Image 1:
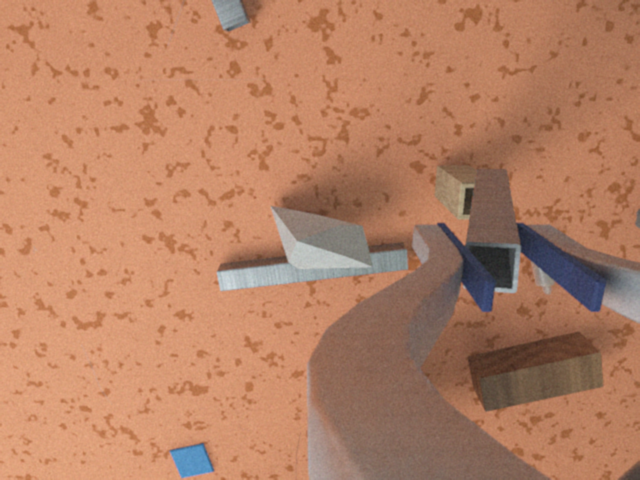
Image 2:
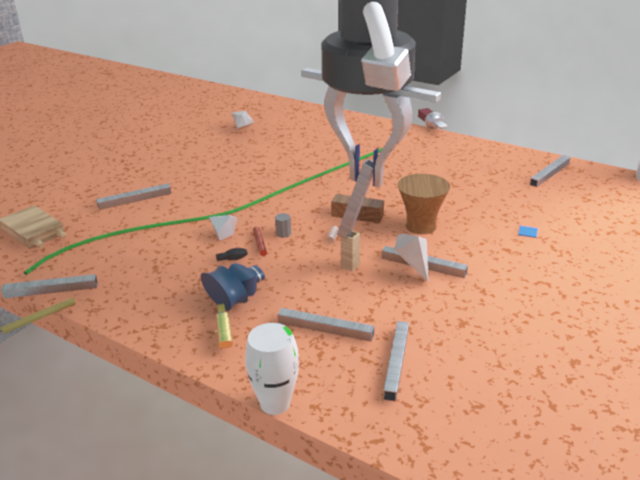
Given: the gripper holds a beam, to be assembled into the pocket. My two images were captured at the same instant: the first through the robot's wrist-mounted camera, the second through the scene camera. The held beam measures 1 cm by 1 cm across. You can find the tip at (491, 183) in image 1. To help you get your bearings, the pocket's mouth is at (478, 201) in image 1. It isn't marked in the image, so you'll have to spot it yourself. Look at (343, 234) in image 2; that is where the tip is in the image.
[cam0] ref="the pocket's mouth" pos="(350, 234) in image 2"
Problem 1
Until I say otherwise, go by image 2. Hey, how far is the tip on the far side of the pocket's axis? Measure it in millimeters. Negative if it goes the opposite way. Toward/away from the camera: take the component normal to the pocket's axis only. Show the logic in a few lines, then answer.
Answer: Image 2: tip at (343, 234), pocket at (350, 234)
Image 1: tip at (491, 183), pocket at (478, 201)
Let g be the gap along the axis, d the offset away from image 2's camera, and s the offset to the right in image 2
s ≈ -6.2 mm
In image 2 it looks -0.3 mm out along the axis: 0.86 g + 0.52 d = -0.3
In image 1 it looks -0.7 mm out along the axis: 0.39 g + 0.85 d - 0.36 s = -0.7
Solving: g = 2.4 mm, d = -4.6 mm
Answer: -4.6

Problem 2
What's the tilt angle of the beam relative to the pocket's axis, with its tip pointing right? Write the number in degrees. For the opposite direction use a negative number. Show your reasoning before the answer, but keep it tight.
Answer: Tip at (343, 234)
50 mm back along its center line: (359, 193)
If it were straight, that would be at (343, 186)
The difference has a component of 15.5 px right
At about 1.12 px/mm, that's 15.5 / 1.12 = 13.8 mm
Its tail end leans asin(13.8 / 50) = 16° that way, so its tip points left
Answer: -16

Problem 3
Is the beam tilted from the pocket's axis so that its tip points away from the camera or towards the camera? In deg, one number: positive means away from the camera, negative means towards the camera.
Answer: 10

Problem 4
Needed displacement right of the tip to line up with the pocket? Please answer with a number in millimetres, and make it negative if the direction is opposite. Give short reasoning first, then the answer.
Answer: Tip at (343, 234), pocket at (350, 234)
Gap along the axis ≈ 2.5 mm
Pushed straight in, it lands at (343, 236)
Its miss has a component of 6.6 px left
Scale that way ≈ 1.06 px/mm
Offset = 6.6 / 1.06 = 6.2 mm
Answer: 6.2

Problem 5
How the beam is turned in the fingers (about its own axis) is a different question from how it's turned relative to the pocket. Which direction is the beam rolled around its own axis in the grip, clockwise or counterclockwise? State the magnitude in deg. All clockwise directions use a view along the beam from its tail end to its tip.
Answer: Counterclockwise, 3°
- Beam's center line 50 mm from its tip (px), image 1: (490, 221)
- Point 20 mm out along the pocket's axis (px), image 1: (497, 216)
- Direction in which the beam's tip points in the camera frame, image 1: [0.32, -0.31, 0.89]
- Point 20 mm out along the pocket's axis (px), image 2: (350, 215)
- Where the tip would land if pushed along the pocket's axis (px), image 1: (488, 181)
